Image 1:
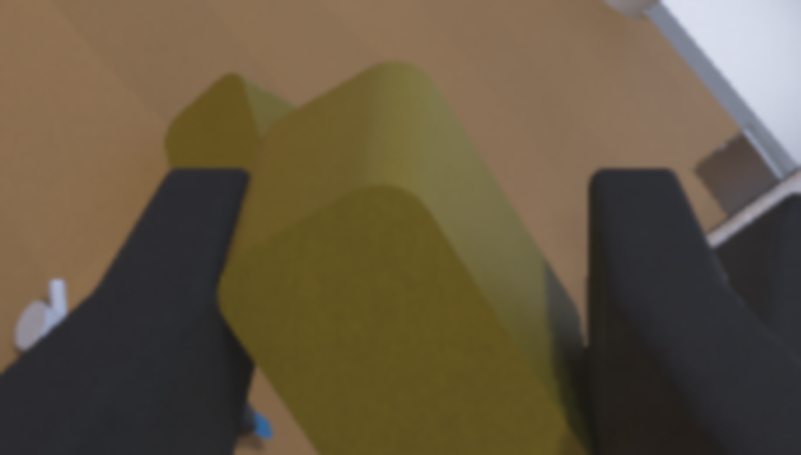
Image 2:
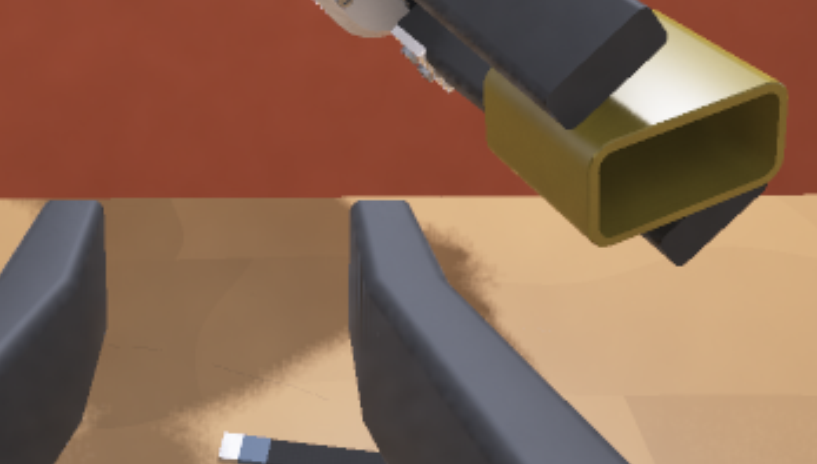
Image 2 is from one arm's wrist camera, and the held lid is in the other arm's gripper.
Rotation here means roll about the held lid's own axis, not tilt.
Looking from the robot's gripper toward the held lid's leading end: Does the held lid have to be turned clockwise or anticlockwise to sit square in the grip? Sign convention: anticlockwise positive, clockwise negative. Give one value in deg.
-31

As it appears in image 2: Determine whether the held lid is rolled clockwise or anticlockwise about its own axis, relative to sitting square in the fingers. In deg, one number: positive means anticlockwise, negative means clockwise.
-31

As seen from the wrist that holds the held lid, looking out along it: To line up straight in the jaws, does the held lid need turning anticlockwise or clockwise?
clockwise

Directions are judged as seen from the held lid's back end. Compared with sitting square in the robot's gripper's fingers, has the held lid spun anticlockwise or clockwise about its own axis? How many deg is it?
anticlockwise, 31°
